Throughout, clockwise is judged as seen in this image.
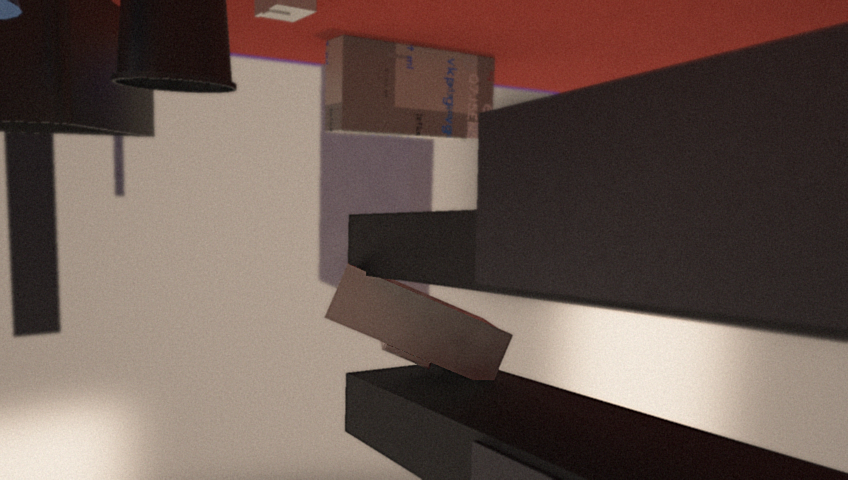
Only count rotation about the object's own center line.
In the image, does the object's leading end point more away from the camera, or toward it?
away
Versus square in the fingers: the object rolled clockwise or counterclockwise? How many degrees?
clockwise, 23 degrees
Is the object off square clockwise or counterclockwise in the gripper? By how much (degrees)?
clockwise, 23 degrees
